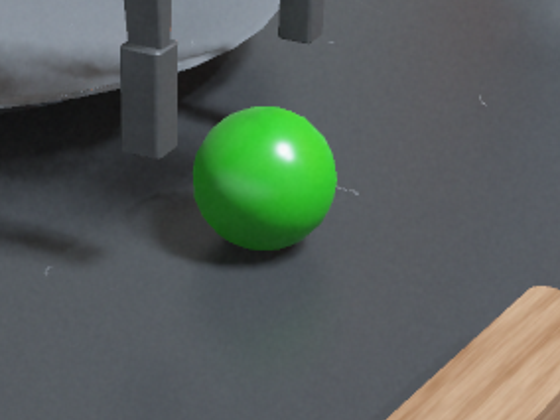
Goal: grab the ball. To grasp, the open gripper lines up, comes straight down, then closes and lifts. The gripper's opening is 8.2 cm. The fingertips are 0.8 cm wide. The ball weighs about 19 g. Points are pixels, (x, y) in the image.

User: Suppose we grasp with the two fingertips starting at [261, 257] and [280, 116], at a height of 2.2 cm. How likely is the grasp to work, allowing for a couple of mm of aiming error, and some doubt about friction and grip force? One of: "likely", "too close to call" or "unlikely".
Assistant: likely
